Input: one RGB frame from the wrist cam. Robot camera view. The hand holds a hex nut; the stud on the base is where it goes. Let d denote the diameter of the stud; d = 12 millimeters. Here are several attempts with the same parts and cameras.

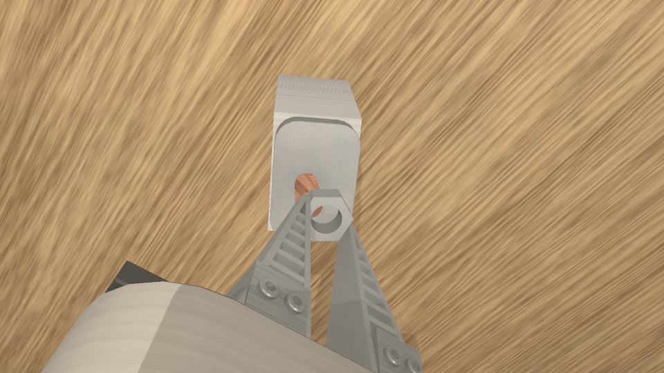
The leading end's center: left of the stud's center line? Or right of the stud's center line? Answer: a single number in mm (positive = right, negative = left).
6
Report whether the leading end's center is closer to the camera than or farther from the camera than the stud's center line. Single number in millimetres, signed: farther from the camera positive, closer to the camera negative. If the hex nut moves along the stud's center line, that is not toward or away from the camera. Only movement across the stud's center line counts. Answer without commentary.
2
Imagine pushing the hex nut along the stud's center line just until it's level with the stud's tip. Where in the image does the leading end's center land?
[323, 207]
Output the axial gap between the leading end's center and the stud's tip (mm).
3 mm

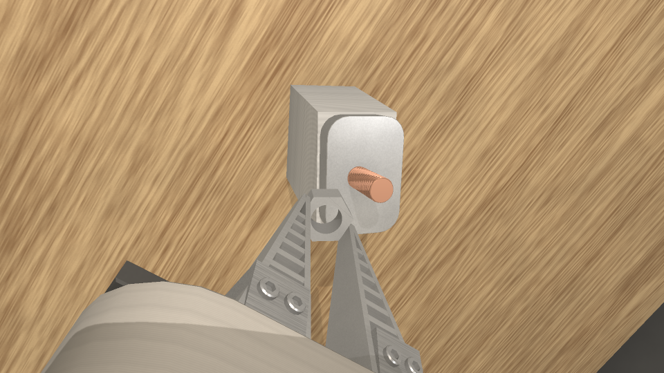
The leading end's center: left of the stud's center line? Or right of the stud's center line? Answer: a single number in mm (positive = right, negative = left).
-28
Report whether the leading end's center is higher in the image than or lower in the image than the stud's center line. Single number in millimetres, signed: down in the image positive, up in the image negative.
6
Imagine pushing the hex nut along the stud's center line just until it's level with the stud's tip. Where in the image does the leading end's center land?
[322, 208]
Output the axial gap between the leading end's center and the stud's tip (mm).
2 mm

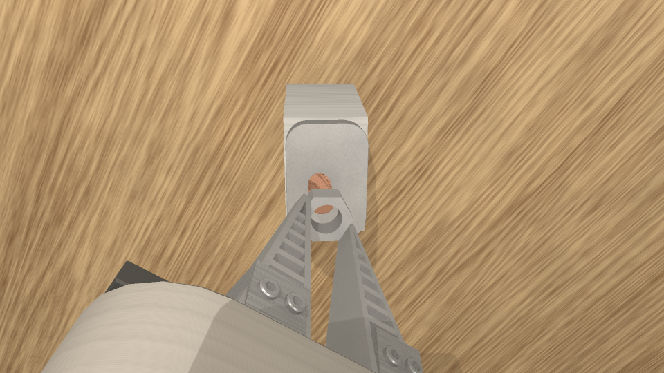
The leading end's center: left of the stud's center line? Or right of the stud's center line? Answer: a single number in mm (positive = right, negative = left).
0
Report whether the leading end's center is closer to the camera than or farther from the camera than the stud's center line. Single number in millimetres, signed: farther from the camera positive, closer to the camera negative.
0
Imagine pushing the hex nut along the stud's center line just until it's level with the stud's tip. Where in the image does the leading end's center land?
[322, 202]
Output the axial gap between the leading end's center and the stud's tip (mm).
10 mm

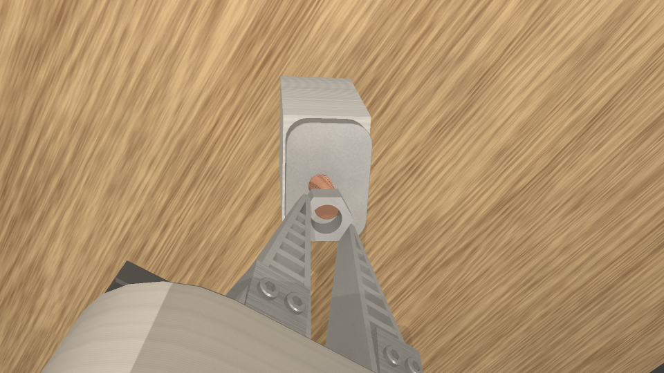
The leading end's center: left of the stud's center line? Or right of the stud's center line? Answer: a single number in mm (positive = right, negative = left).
-2
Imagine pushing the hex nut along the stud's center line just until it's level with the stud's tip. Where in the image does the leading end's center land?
[323, 208]
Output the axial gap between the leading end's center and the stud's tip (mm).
2 mm

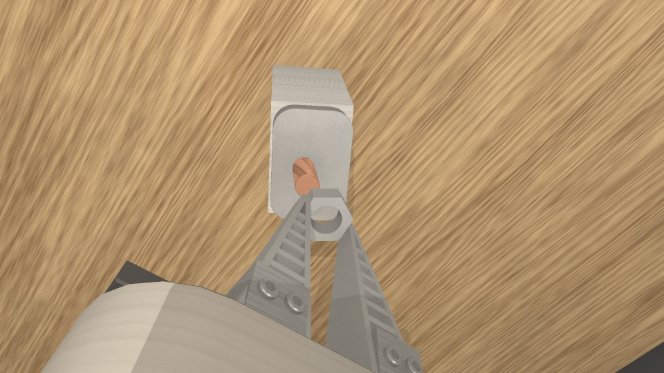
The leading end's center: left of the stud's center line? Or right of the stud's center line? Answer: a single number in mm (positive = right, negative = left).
5
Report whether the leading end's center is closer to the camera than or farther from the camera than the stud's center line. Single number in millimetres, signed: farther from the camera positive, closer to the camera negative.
4
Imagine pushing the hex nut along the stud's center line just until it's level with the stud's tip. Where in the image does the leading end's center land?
[318, 192]
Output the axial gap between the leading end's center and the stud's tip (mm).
21 mm

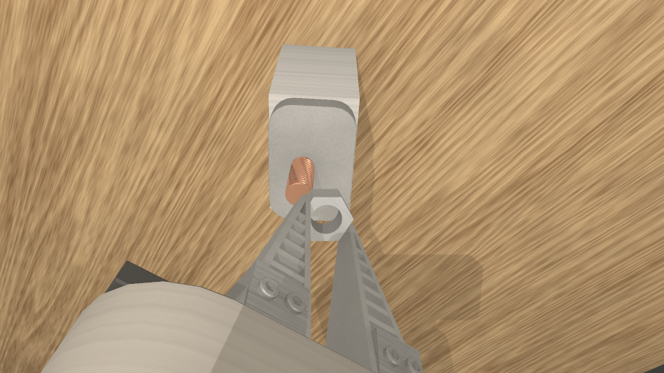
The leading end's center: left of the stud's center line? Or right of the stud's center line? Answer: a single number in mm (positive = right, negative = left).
11
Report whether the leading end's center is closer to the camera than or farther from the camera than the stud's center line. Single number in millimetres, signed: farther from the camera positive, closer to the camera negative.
3
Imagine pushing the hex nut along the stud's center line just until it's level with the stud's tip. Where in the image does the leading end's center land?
[323, 203]
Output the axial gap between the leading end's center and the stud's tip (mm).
6 mm
